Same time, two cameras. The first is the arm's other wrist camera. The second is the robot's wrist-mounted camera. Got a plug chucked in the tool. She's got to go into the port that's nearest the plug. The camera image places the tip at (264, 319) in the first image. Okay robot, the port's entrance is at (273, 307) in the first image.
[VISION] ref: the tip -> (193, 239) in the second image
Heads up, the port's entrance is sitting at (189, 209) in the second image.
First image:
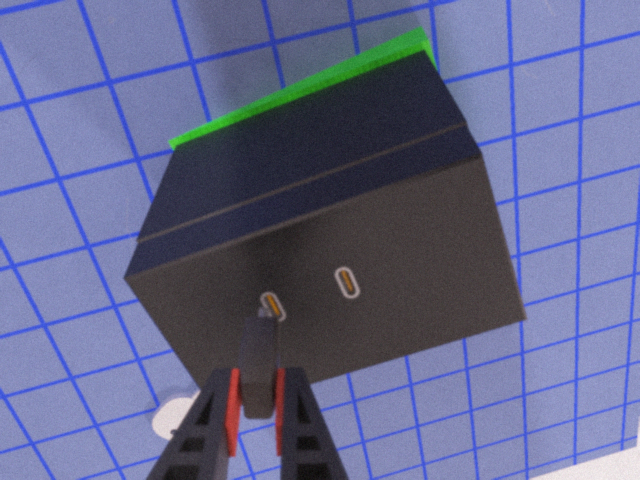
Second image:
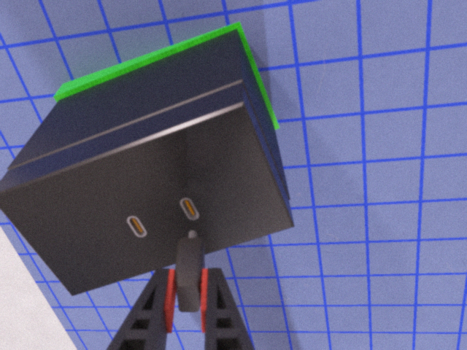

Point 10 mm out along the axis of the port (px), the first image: (271, 332)
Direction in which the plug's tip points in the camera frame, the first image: [-0.02, -0.53, 0.85]
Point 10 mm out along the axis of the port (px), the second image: (187, 227)
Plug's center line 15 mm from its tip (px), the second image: (190, 271)
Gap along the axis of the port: 10.9 mm
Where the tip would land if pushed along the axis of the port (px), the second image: (194, 219)
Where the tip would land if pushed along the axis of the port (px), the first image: (266, 292)
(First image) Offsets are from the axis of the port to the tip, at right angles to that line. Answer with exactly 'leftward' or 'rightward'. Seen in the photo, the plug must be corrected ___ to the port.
rightward
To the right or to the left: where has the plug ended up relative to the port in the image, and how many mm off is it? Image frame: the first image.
To the left, 2.0 mm
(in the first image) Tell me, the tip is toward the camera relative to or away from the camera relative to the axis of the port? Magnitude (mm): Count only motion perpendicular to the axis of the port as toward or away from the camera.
4.5 mm toward
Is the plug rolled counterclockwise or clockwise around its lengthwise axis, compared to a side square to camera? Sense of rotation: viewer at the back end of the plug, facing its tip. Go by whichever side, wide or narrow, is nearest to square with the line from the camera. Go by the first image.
Counterclockwise
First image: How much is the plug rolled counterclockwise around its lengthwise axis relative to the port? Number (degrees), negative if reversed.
-22
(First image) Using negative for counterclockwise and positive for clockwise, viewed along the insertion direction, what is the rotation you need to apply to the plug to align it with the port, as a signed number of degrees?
-22°
